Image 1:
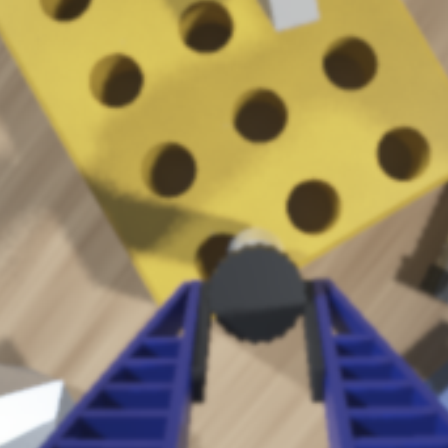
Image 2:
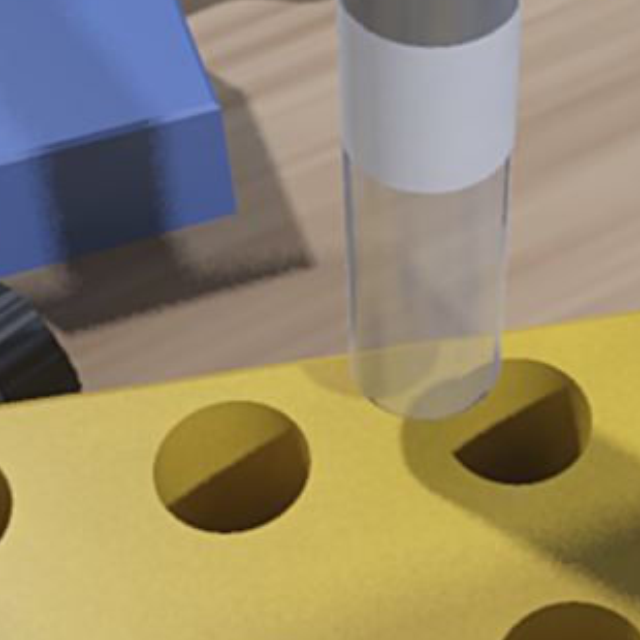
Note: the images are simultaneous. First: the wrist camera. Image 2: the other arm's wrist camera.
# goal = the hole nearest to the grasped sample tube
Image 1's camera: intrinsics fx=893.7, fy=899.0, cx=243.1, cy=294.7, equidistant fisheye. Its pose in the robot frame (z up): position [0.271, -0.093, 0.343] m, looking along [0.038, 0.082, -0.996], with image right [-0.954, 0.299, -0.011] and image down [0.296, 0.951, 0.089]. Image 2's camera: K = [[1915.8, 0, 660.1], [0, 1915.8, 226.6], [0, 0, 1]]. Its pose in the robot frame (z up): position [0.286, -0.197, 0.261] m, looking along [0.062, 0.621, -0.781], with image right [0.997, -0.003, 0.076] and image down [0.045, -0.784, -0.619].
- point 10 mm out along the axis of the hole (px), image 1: (221, 262)
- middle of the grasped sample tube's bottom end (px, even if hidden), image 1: (256, 256)
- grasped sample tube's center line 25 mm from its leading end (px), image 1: (256, 267)
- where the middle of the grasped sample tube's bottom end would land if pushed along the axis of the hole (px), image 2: (427, 407)
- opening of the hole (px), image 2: (517, 420)
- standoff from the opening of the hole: 8 mm
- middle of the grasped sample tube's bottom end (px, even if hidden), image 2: (425, 364)
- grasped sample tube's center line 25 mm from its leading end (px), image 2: (427, 206)
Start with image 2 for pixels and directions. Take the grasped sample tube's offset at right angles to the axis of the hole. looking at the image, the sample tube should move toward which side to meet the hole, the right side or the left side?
the right side
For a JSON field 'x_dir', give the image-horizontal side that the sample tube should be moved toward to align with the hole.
right
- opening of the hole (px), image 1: (222, 261)
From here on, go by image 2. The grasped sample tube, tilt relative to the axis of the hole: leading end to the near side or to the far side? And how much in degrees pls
3.5 degrees to the near side
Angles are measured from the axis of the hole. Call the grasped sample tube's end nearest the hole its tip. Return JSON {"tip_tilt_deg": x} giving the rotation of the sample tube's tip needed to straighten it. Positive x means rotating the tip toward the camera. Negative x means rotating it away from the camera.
{"tip_tilt_deg": -3.5}
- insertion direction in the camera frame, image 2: [-0.08, 0.62, 0.78]
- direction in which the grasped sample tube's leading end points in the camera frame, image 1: [0.01, -0.15, 0.99]
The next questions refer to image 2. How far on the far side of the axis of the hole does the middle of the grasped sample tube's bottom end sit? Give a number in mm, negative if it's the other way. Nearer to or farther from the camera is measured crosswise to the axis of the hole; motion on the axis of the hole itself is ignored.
2
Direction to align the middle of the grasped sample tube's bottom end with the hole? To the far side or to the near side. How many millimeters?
2 mm to the near side
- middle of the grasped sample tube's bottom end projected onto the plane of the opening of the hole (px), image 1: (256, 254)
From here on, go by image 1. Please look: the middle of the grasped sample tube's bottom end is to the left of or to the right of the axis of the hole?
right
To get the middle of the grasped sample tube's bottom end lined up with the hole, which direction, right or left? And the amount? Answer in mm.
10 mm left
